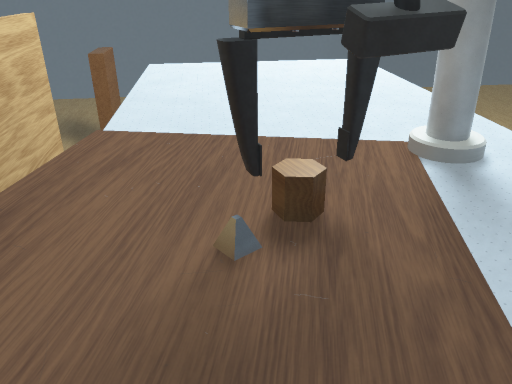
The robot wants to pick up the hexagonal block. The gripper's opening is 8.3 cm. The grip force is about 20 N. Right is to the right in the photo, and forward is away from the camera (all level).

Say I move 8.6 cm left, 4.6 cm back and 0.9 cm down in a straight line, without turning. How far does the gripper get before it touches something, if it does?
About 2.2 cm
